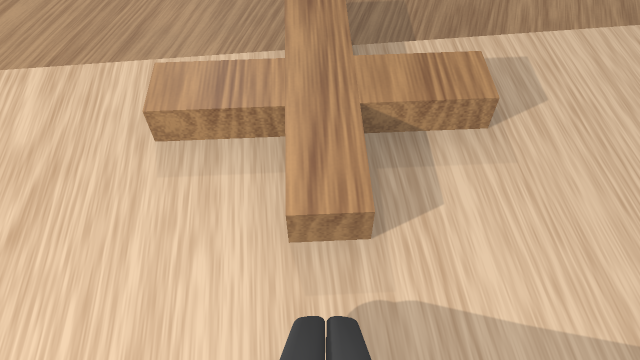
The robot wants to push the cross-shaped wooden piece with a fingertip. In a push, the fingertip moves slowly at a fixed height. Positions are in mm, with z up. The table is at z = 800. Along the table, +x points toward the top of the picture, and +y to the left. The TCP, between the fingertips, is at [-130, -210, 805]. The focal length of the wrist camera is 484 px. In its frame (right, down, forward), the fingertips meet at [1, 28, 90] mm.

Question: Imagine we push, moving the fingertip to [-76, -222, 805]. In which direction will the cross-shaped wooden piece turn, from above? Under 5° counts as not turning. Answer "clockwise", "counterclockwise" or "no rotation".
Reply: counterclockwise
